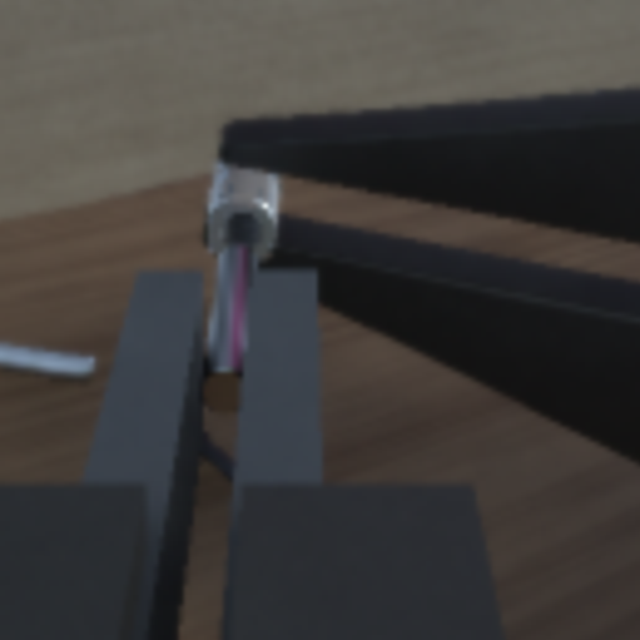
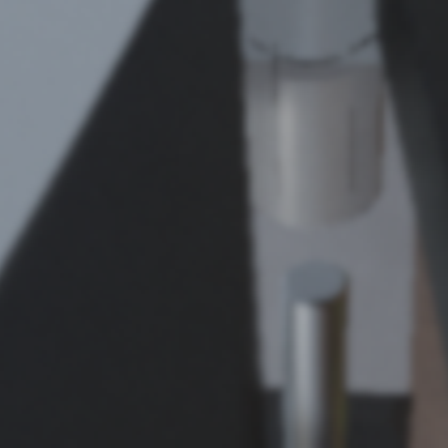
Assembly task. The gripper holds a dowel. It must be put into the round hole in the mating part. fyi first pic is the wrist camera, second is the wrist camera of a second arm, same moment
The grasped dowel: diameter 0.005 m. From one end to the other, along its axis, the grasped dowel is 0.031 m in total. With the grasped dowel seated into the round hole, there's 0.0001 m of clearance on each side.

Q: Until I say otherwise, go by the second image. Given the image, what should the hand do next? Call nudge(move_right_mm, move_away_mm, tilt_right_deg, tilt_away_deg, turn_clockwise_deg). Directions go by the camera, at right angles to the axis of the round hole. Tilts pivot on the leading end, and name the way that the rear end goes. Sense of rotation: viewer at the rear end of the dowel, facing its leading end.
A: nudge(0.0, -0.1, 0, 0, 0)
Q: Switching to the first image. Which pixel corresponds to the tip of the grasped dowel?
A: (237, 264)
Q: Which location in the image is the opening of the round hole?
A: (241, 232)
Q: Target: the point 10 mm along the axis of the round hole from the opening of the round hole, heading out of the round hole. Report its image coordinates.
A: (238, 265)
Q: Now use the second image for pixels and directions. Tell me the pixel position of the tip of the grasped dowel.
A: (315, 280)
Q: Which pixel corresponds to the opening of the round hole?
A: (314, 187)
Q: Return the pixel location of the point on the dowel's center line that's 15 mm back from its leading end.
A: (315, 403)
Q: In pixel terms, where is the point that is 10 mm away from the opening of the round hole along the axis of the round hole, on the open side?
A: (315, 283)
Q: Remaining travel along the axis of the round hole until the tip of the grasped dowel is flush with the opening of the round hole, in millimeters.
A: 9.6 mm
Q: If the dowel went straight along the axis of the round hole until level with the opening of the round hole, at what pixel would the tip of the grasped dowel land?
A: (314, 186)
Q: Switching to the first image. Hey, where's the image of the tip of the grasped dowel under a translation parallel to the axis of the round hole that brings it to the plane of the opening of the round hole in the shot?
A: (241, 232)
